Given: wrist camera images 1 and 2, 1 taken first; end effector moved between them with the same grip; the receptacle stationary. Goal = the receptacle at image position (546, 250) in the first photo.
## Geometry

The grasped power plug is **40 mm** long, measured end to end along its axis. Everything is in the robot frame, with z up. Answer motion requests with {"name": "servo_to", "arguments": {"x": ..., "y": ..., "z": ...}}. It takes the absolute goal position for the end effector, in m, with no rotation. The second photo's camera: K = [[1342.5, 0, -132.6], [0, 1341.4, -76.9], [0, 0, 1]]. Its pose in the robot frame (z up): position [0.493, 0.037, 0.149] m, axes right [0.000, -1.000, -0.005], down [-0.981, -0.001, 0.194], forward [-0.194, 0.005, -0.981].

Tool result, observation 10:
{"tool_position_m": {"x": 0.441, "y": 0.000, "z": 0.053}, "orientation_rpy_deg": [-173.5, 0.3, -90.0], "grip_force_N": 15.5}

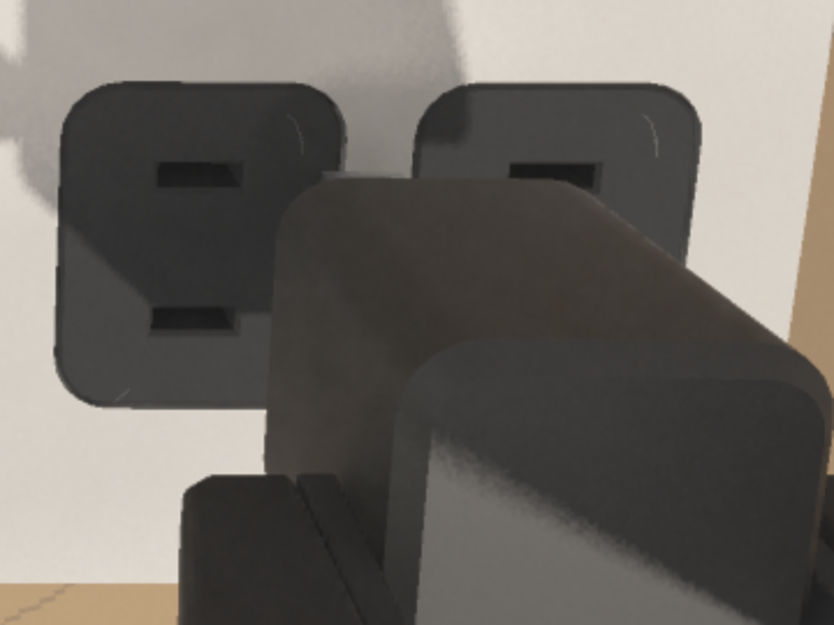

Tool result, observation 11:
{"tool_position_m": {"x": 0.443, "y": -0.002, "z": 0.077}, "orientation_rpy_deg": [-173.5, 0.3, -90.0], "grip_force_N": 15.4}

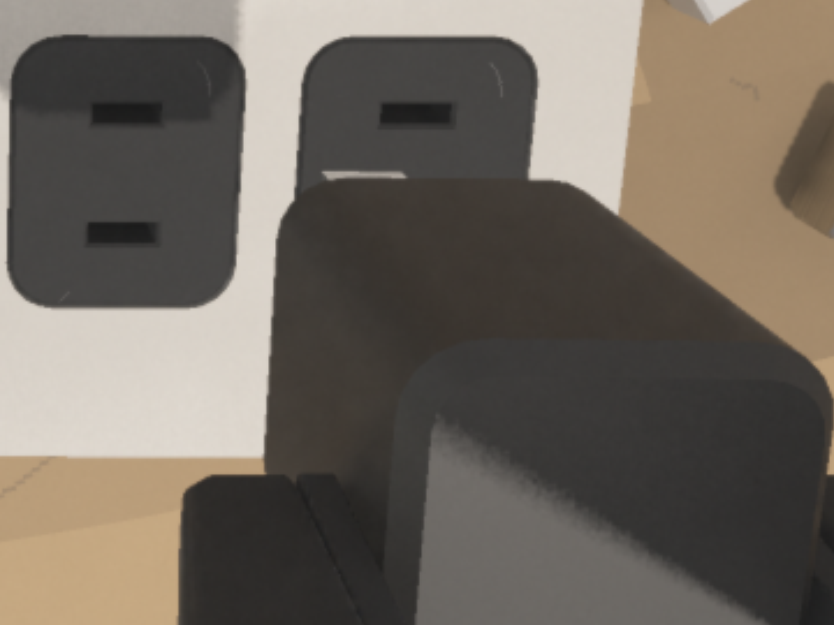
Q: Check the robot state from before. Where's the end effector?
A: {"x": 0.443, "y": -0.002, "z": 0.077}
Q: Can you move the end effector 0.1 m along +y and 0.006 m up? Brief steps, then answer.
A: Now at {"x": 0.443, "y": -0.002, "z": 0.077}
Move by {"x": 0.000, "y": 0.100, "z": 0.006}
x: 0.443 + 0.000 = 0.443
y: -0.002 + 0.100 = 0.098
z: 0.077 + 0.006 = 0.083
Answer: {"name": "servo_to", "arguments": {"x": 0.443, "y": 0.098, "z": 0.083}}
